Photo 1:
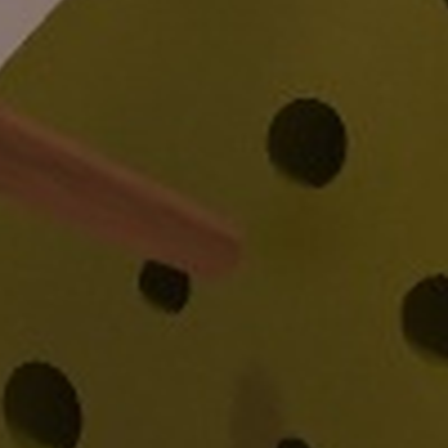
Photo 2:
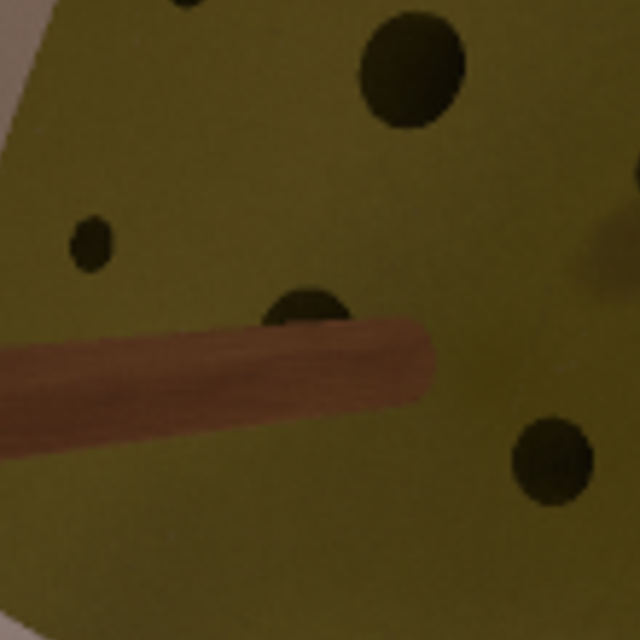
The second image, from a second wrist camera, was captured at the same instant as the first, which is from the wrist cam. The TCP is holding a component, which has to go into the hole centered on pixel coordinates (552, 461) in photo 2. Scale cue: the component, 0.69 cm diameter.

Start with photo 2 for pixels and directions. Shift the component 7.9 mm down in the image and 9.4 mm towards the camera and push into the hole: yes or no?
No. Swing the component's rear end 5° up in the image and 13° towards the camera, pivoting on its tip. Then make that move, and push it straight in.
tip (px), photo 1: (214, 248)
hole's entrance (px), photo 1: (164, 284)
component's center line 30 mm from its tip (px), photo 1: (68, 182)
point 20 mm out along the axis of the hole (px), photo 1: (68, 298)
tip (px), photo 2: (401, 360)
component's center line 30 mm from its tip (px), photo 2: (117, 391)
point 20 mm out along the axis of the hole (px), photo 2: (446, 468)
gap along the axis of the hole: 8.2 mm
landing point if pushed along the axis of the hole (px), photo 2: (446, 363)
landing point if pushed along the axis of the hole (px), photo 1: (249, 244)
